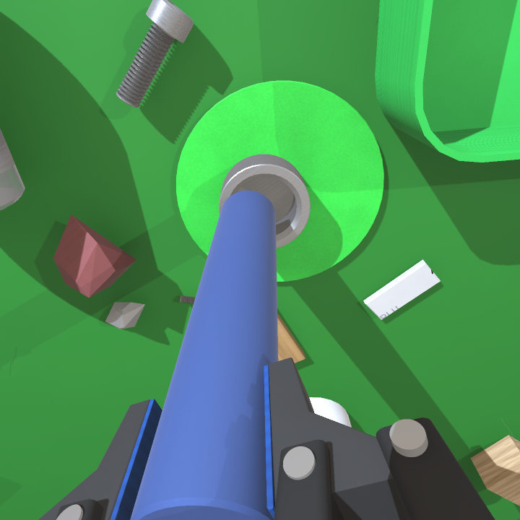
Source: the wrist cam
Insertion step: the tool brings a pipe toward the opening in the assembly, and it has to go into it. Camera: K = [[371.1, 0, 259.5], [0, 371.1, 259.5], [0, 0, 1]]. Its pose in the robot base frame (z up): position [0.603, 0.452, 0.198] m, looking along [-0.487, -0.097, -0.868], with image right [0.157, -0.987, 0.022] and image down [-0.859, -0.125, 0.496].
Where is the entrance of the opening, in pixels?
[264, 210]

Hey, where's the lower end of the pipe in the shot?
[248, 216]

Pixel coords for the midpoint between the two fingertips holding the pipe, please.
[218, 401]

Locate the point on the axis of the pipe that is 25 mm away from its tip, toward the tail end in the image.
[244, 244]

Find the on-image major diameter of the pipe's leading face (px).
55 px

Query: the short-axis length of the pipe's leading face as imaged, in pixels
50 px

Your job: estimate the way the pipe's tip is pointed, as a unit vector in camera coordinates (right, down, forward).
[0.03, -0.52, 0.85]

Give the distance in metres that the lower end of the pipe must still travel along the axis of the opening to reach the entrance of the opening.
0.0008 m

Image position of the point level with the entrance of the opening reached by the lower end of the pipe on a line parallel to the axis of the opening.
[248, 215]

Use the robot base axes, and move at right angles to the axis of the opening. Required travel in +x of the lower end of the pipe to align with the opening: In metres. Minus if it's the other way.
0.0037

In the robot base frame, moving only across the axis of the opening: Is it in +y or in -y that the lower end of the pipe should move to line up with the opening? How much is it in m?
-y, 0.0067 m

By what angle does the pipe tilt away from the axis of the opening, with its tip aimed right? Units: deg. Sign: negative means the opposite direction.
3.0

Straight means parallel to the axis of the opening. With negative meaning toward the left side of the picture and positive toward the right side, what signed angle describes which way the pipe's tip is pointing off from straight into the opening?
+3.0°

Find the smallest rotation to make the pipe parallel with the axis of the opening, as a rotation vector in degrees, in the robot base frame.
[3, 2, 0]

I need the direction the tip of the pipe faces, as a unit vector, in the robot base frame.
[0.03, -0.05, -1.00]

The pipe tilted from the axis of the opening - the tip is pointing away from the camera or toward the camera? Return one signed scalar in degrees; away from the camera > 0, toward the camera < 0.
-1.4

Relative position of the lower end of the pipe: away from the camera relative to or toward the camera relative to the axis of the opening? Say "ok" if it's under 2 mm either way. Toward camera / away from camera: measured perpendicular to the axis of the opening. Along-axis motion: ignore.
away
